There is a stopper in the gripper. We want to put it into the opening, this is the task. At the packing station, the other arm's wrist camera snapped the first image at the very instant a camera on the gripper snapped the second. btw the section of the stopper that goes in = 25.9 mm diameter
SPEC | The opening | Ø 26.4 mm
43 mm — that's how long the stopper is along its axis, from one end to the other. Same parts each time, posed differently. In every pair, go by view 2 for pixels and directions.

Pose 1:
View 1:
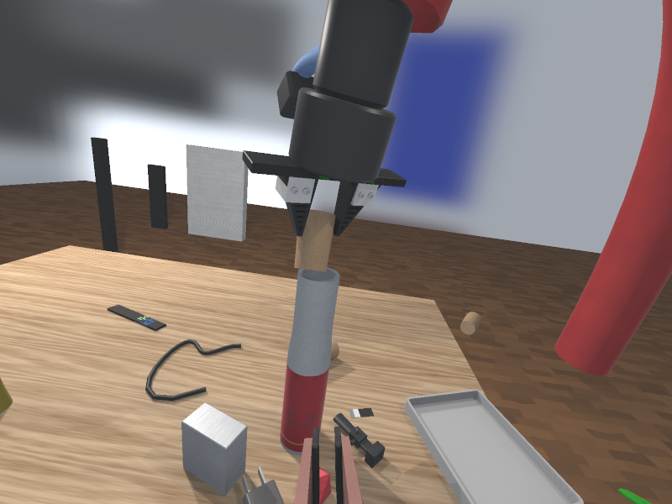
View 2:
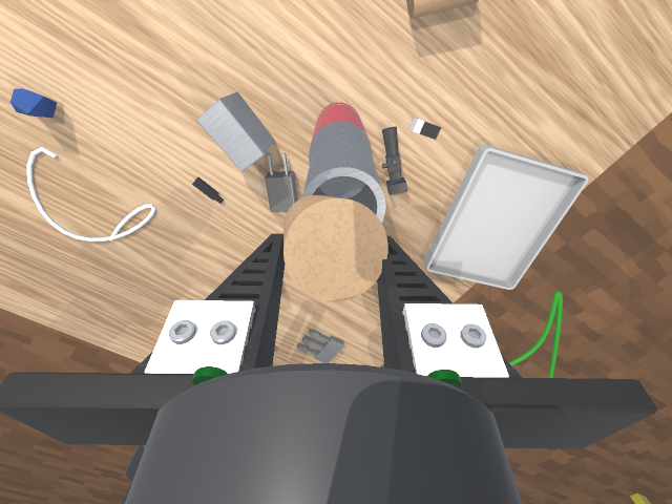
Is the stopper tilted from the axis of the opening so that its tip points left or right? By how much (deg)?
left, 10.3°
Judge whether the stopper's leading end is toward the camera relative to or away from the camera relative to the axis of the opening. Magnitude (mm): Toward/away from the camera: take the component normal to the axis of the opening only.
away, 5.3 mm
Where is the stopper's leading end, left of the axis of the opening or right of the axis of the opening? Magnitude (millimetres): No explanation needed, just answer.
left, 10.6 mm
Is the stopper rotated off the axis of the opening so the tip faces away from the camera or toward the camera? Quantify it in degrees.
away, 18.4°
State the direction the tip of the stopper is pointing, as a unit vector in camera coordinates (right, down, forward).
[-0.19, -0.23, 0.95]
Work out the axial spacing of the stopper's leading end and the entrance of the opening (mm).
5.7 mm

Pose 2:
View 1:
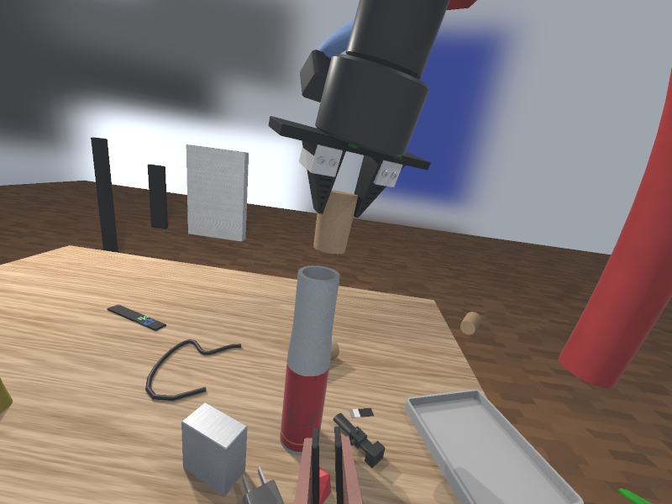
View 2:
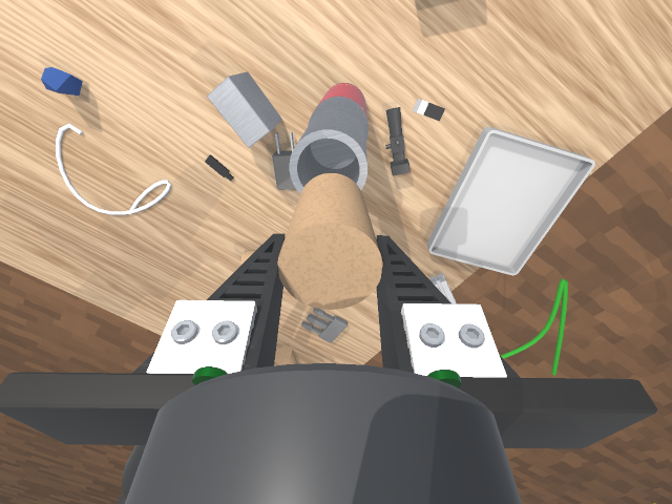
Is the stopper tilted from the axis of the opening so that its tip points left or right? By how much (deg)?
left, 3.5°
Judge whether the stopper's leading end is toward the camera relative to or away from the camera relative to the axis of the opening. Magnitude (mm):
away, 4.9 mm
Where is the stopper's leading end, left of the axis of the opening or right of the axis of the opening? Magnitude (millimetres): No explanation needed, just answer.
right, 4.0 mm
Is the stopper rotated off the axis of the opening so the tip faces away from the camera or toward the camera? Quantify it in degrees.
away, 1.3°
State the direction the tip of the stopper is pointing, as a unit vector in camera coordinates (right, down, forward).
[0.00, -0.53, 0.85]
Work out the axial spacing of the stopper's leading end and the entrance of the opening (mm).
21.8 mm

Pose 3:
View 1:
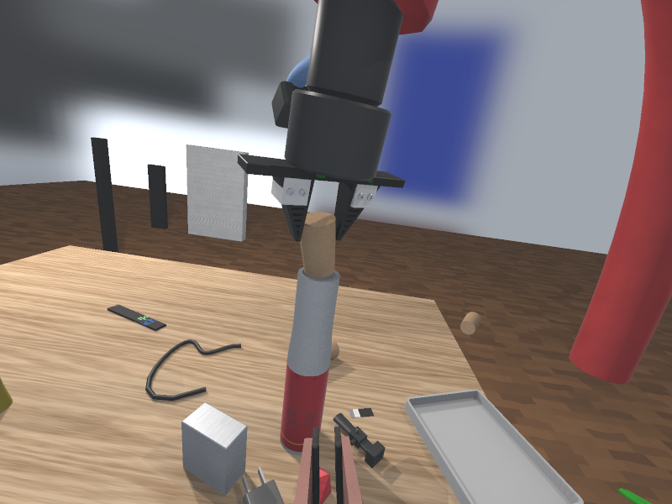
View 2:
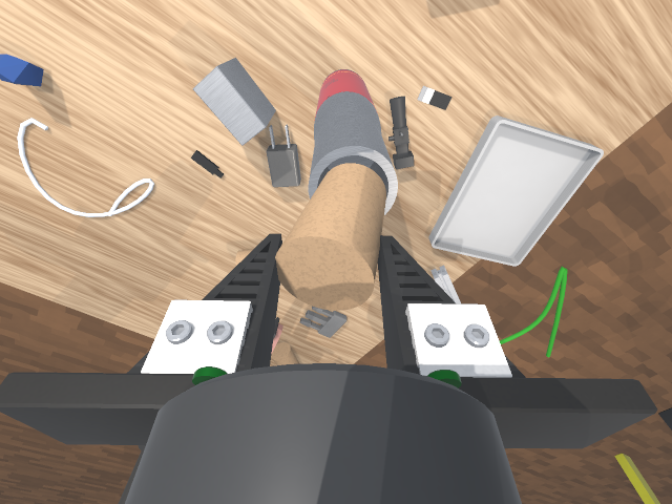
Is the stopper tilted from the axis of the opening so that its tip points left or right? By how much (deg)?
right, 13.8°
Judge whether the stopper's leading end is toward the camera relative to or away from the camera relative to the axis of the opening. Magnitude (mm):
toward, 0.1 mm
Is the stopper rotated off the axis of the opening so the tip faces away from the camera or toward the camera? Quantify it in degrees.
toward, 3.9°
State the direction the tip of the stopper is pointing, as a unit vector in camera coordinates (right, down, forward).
[0.23, -0.65, 0.73]
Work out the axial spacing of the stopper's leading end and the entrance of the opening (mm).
3.1 mm
